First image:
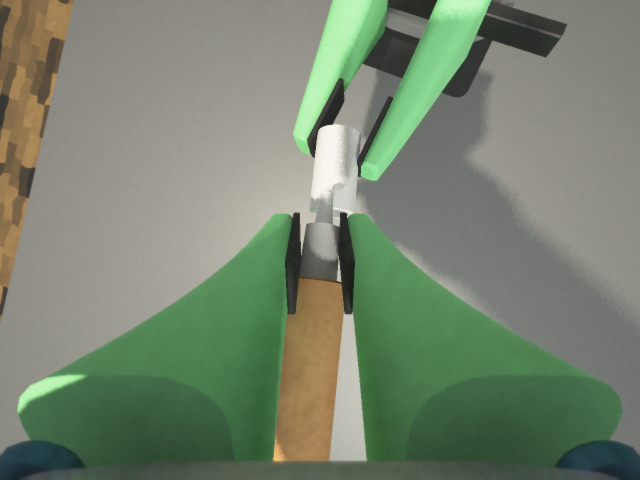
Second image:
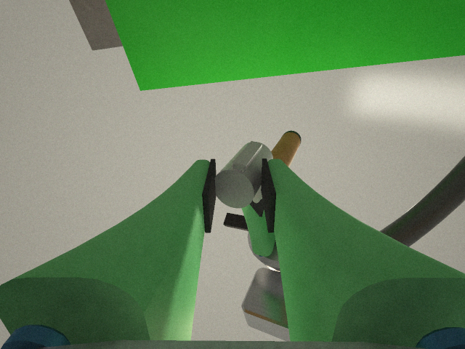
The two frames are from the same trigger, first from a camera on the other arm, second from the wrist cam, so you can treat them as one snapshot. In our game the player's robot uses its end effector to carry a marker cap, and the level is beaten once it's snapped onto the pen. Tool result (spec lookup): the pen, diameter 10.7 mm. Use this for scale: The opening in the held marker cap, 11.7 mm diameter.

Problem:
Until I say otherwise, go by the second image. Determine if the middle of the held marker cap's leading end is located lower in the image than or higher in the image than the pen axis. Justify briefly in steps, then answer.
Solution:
Leading end at (256, 158), pen at (255, 200)
Gap along the axis ≈ 0.6 mm
Pushed straight on, it lands at (256, 157)
Its miss has a component of 42.4 px toward the top of the picture
Scale that way ≈ 1.95 px/mm
Offset = 42.4 / 1.95 = 21.7 mm
Answer: higher

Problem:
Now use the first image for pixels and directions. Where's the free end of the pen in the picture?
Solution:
(327, 193)

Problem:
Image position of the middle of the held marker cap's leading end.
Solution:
(331, 213)

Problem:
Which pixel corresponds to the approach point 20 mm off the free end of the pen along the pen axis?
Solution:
(334, 129)

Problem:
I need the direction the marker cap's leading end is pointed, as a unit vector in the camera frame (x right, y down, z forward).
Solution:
[-0.10, 0.98, -0.14]

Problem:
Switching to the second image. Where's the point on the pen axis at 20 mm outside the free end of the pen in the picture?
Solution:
(242, 222)

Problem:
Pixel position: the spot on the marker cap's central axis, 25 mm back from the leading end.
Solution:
(236, 184)

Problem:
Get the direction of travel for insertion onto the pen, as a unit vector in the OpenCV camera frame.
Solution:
[0.36, -0.39, 0.85]

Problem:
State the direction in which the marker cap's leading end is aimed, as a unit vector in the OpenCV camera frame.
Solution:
[0.36, -0.44, 0.82]

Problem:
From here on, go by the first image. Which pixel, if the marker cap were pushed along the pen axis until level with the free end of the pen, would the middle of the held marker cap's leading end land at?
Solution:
(331, 215)
